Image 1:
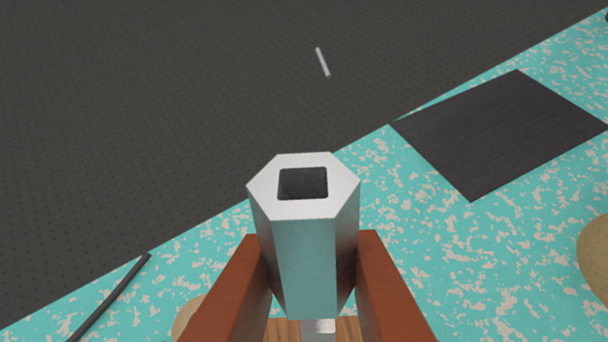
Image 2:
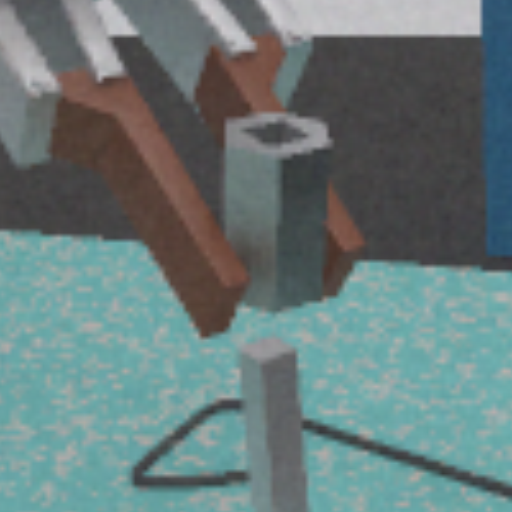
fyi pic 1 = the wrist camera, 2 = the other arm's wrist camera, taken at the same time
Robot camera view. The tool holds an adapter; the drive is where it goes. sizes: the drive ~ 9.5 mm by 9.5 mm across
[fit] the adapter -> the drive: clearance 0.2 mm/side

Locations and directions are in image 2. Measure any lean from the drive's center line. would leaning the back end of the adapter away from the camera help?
yes

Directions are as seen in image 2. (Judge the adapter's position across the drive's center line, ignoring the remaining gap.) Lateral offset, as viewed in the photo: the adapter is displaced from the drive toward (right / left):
Right

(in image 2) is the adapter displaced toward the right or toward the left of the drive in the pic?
toward the right

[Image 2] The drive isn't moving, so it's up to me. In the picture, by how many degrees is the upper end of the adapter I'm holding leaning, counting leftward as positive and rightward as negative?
-6°

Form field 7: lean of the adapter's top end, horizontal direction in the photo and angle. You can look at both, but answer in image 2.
Right, 6°

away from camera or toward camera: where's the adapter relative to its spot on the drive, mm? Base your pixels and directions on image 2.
toward camera, 2.0 mm

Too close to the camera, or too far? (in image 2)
Too close.
